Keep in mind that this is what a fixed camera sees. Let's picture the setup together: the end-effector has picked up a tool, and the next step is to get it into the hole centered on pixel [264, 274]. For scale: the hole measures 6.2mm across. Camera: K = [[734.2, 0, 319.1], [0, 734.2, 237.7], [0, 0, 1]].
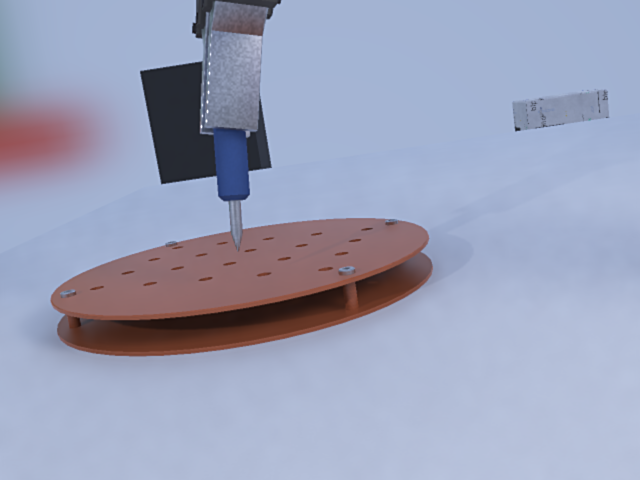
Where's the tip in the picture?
[238, 251]
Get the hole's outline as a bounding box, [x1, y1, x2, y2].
[256, 272, 271, 276]
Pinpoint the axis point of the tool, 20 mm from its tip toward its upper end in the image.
[234, 200]
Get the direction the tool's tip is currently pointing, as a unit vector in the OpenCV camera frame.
[0.07, 1.00, 0.03]
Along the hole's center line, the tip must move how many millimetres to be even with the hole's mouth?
13 mm
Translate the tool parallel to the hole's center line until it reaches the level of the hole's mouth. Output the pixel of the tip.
[243, 282]
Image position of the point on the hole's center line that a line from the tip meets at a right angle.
[258, 243]
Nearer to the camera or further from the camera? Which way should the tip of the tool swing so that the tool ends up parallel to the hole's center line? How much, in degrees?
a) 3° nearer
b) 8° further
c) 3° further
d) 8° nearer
b
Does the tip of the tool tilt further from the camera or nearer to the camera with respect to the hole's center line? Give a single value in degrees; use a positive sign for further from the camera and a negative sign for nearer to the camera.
-8
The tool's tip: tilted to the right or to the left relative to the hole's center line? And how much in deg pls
6° left
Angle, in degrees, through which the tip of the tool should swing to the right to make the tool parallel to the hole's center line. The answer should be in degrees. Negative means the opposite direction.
6
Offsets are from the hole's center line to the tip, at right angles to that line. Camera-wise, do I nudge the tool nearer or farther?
farther
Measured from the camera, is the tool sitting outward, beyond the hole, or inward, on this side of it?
Inward
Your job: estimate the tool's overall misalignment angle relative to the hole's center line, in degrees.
10
